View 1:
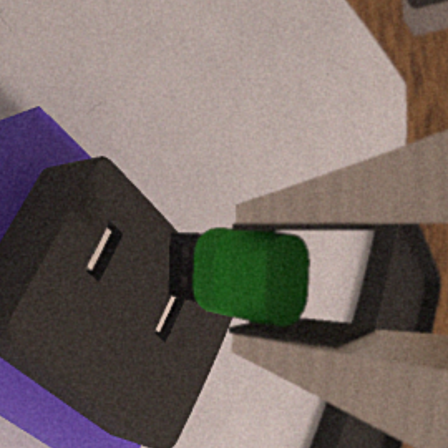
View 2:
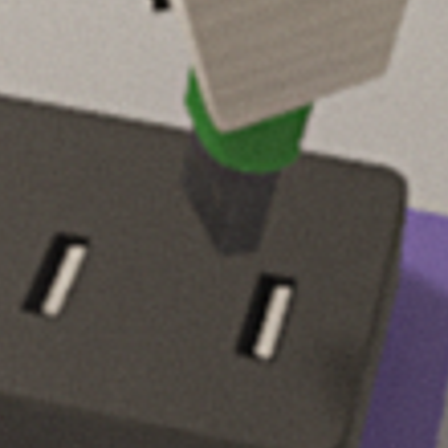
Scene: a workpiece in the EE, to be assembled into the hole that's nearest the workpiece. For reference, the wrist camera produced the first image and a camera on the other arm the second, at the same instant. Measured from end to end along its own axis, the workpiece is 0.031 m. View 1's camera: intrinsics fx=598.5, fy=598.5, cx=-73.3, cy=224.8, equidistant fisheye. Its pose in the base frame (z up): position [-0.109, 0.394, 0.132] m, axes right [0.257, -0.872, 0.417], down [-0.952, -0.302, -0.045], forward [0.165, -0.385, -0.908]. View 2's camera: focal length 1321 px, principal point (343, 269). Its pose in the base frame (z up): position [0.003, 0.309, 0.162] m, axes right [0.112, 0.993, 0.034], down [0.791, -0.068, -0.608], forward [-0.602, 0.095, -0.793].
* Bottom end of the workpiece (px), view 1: (178, 263)
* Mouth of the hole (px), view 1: (104, 251)
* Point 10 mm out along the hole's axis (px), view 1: (138, 250)
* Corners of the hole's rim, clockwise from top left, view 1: (110, 220), (123, 233), (99, 282), (84, 269)
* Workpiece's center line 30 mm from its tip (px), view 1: (284, 279)
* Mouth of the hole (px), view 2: (266, 315)
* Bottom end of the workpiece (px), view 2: (217, 217)
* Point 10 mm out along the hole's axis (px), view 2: (264, 262)
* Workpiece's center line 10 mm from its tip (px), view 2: (236, 143)
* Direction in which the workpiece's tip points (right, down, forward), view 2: [-0.25, 0.71, 0.65]
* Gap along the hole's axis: 16.7 mm
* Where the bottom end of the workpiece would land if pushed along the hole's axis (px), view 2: (223, 309)
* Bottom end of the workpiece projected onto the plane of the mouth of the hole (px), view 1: (119, 263)
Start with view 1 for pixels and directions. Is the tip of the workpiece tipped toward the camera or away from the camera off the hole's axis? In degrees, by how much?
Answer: Away, 15°
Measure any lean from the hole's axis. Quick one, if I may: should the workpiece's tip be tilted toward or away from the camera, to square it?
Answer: Toward
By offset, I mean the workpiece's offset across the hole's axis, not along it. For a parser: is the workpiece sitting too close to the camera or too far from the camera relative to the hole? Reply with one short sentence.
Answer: It is too far from the camera.
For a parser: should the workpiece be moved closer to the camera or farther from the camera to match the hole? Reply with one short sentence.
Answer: It should be moved closer to the camera.
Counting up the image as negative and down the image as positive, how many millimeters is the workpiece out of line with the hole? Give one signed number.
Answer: +2.5 mm
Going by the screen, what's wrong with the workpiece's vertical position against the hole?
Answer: It's low
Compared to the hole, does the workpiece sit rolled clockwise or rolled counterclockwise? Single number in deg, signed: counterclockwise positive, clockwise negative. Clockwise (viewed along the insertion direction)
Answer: 36
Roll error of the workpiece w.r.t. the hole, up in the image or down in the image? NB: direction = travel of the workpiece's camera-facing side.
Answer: Down
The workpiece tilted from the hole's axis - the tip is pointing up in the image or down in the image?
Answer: Up
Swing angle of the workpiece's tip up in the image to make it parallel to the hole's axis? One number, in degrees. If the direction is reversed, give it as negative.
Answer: -4
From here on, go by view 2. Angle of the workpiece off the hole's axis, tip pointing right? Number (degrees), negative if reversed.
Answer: -13
